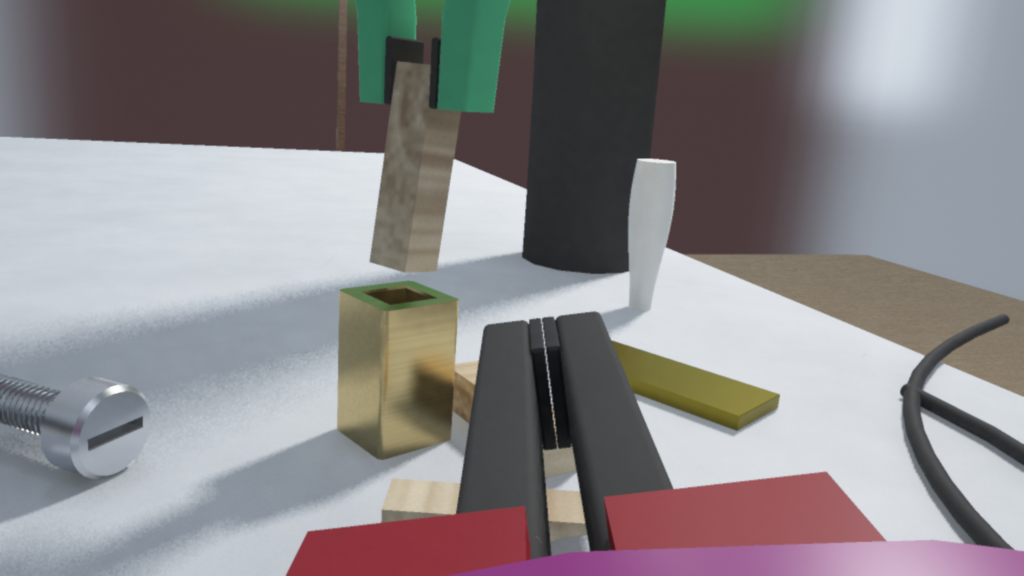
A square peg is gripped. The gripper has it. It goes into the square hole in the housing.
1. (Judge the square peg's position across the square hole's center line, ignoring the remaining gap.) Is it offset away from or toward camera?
Away

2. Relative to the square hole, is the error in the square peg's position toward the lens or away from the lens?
Away from the lens

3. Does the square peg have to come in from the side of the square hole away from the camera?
Yes

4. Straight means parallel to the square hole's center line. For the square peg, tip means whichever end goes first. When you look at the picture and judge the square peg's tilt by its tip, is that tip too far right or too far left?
The tip is too far left.

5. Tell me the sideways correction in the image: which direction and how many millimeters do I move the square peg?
Left, 0.9 mm

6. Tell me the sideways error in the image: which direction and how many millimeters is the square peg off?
Right, 0.9 mm

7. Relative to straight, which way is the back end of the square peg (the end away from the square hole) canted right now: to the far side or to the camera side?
Far side

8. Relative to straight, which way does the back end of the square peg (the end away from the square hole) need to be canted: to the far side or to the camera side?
Camera side
